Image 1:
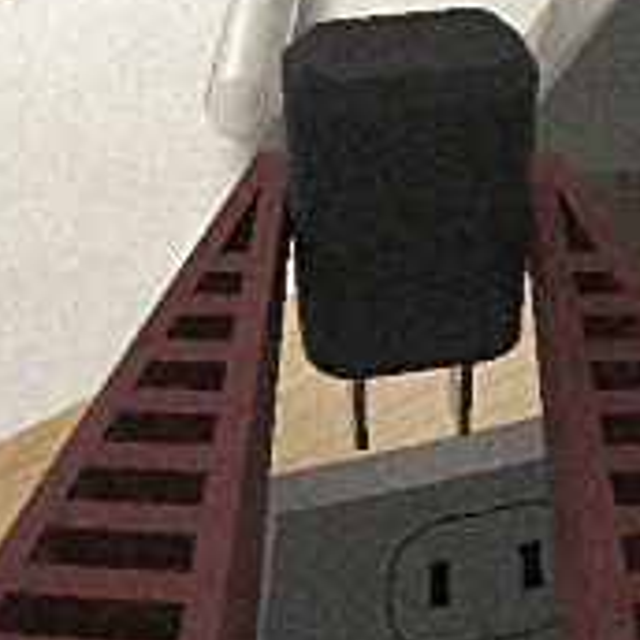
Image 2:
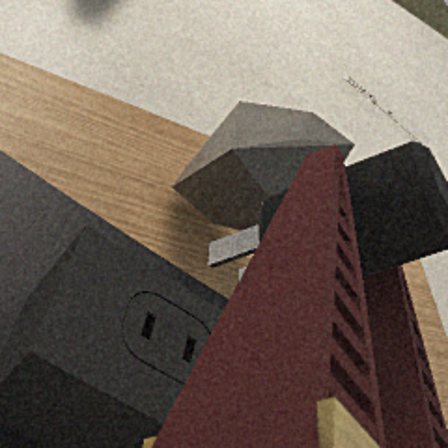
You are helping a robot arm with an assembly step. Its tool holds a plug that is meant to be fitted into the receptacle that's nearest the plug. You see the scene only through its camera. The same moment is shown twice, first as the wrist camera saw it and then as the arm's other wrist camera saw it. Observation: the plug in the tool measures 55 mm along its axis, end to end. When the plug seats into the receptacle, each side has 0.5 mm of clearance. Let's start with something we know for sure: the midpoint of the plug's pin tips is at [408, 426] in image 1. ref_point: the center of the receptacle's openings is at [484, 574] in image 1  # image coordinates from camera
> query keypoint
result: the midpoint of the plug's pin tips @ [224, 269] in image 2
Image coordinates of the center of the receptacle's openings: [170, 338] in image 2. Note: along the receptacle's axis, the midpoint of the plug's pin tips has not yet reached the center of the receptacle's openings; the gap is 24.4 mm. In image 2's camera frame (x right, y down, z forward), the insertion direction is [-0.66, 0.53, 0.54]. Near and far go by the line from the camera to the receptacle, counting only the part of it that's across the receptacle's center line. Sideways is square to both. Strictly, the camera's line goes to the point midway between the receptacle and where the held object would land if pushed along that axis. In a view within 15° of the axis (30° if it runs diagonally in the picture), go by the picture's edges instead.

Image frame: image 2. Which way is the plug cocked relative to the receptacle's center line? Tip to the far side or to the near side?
Near side
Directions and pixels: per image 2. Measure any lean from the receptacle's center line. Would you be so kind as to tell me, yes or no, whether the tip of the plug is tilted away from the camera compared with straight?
No
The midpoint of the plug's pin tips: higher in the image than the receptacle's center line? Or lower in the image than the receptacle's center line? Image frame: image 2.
Higher
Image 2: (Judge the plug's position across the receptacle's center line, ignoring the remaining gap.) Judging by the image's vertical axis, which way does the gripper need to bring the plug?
Down
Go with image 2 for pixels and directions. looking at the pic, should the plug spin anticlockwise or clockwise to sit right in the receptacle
clockwise
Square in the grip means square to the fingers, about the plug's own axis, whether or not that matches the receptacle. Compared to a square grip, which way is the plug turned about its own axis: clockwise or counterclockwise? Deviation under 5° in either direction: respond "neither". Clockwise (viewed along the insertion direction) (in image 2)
Counterclockwise
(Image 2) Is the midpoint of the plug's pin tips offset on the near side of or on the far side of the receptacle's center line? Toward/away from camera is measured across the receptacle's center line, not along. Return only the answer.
Far side
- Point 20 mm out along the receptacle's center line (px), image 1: [433, 488]
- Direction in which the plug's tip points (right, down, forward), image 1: [0.00, 0.85, 0.53]
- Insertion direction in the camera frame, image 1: [0.35, 0.79, 0.50]
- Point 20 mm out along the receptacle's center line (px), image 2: [214, 303]
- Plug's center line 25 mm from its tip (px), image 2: [318, 236]
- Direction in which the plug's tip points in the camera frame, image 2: [-0.88, 0.32, 0.35]
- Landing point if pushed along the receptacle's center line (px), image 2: [170, 314]
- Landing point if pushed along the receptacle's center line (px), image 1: [471, 536]
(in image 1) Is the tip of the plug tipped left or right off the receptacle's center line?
Left
